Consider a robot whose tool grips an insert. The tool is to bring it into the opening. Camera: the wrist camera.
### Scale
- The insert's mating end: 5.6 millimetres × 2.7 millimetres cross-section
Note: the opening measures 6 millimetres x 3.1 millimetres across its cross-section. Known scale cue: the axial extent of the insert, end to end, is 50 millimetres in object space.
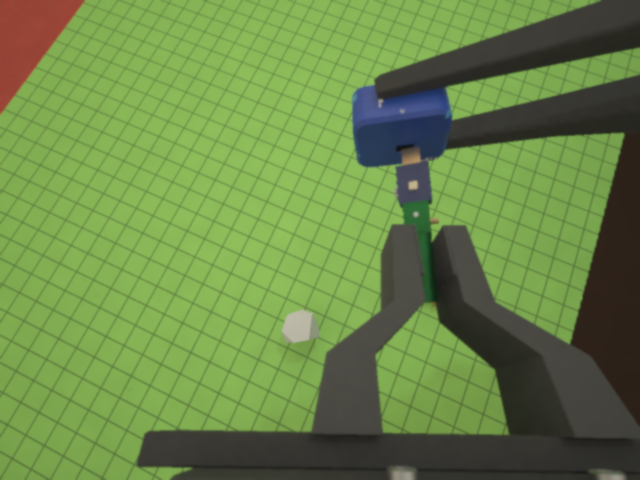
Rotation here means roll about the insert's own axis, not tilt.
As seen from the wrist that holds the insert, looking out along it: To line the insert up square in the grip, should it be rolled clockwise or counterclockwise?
Clockwise
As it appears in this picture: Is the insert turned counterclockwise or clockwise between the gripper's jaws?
Counterclockwise
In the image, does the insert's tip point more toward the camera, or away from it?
Away
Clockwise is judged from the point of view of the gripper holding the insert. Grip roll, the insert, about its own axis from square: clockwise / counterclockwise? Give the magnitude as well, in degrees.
22° counterclockwise
